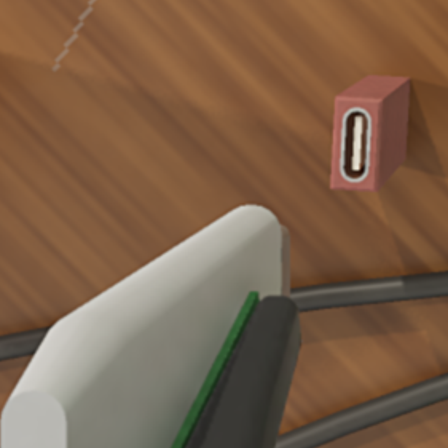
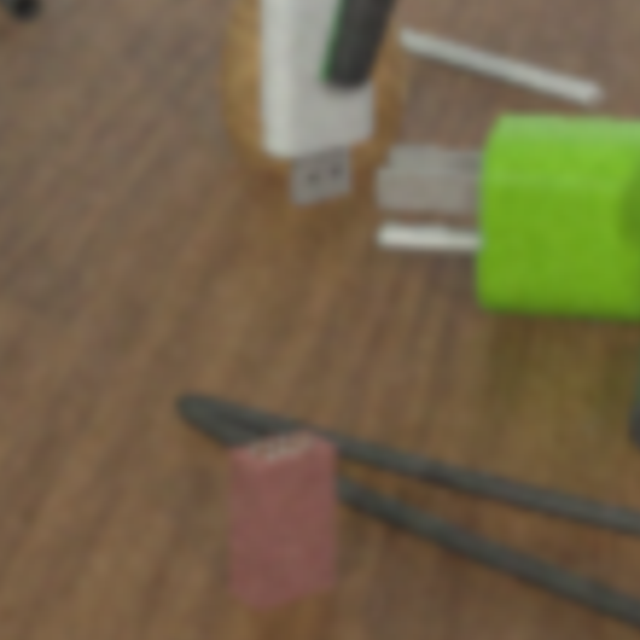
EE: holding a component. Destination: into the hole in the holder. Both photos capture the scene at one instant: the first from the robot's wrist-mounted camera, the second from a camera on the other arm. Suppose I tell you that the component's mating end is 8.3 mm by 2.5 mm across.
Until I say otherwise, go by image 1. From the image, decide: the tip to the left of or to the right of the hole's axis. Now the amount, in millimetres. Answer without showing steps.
0 mm

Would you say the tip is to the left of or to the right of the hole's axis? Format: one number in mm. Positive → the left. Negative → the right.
0

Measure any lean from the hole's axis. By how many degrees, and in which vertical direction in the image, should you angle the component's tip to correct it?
2° up

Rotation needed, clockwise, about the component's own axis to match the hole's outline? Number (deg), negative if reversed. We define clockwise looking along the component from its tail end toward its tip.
4

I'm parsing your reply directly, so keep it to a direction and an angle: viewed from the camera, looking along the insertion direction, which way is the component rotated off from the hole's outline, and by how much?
counterclockwise 4°

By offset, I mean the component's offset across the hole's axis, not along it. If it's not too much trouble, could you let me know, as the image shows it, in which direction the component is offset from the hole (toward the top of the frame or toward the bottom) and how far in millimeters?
Toward the bottom of the frame, 5 mm

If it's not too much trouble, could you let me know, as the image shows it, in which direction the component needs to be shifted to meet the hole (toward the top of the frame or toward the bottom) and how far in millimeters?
Toward the top of the frame, 5 mm

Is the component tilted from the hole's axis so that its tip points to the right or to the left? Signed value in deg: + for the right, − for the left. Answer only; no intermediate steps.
1

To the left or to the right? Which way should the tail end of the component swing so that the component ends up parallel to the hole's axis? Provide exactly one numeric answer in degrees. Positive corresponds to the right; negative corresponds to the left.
1
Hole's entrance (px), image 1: (355, 144)
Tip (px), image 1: (278, 266)
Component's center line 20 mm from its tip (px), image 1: (197, 337)
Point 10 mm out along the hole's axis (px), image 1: (336, 162)
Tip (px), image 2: (319, 197)
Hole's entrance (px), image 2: (282, 446)
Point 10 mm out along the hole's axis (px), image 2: (282, 372)
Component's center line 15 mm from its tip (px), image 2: (318, 79)
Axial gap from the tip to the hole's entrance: 32 mm
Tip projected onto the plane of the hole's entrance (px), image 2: (317, 437)
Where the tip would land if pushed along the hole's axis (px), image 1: (353, 187)
